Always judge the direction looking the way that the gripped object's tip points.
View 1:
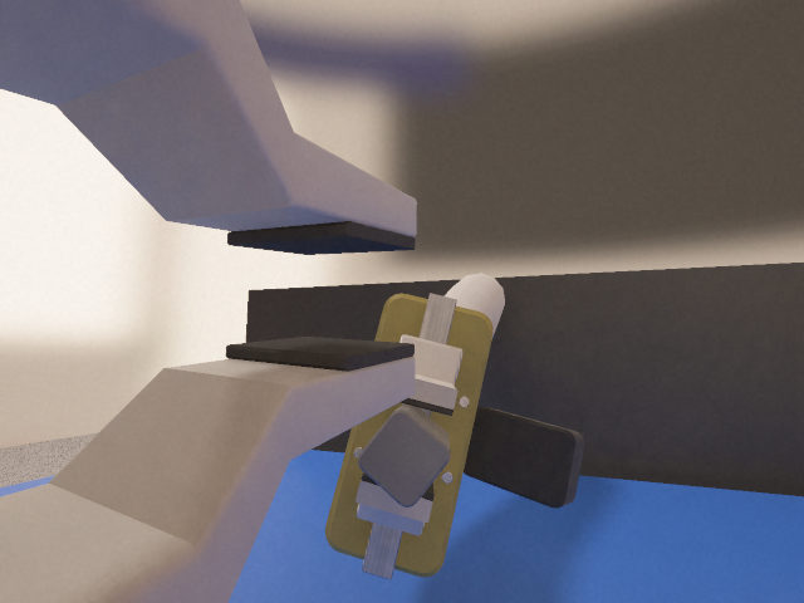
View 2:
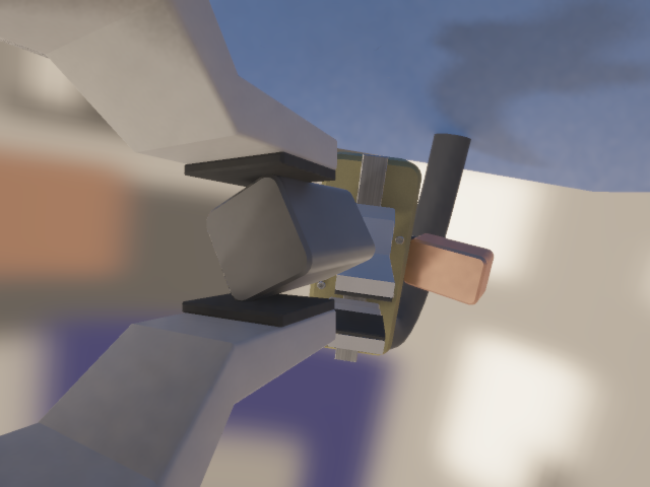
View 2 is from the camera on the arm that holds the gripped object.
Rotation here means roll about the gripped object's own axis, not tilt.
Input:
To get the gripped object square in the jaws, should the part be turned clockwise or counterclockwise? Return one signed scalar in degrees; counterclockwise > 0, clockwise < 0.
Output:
-25
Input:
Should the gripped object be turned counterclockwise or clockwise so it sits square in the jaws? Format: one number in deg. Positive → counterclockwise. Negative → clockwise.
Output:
-25
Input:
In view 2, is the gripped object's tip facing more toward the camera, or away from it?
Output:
away
